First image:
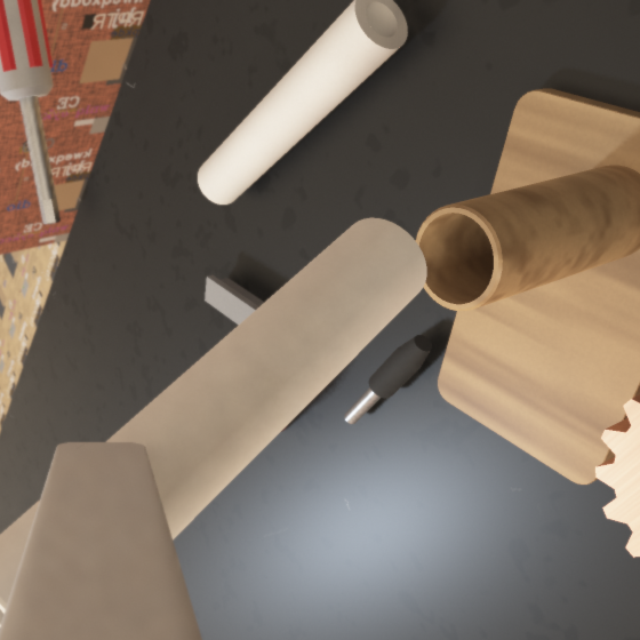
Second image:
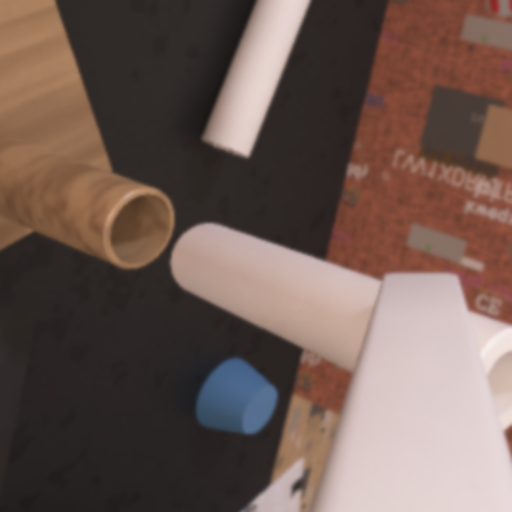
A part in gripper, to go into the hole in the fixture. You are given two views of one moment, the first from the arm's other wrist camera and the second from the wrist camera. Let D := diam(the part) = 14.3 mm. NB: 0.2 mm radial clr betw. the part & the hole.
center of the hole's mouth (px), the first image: (454, 259)
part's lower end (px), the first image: (384, 260)
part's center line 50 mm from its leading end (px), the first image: (161, 469)
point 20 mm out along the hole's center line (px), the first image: (363, 286)
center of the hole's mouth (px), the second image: (141, 229)
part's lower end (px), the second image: (206, 258)
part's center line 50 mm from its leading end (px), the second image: (370, 327)
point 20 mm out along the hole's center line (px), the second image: (218, 259)
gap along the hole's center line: 15.2 mm
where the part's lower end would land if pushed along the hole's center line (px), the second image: (150, 236)
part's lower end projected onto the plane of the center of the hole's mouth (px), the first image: (452, 241)
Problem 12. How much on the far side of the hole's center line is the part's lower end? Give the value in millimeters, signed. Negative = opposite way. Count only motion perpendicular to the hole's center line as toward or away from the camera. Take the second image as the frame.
2.8
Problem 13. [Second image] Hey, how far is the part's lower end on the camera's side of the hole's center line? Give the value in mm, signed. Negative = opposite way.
-2.8
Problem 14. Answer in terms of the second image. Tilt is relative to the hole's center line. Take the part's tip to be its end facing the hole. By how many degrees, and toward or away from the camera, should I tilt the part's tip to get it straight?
21 degrees, toward the camera.
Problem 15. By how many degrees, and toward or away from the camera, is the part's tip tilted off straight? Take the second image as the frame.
21 degrees, away from the camera.
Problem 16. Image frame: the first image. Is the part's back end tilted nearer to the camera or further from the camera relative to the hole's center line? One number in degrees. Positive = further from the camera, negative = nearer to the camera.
-2
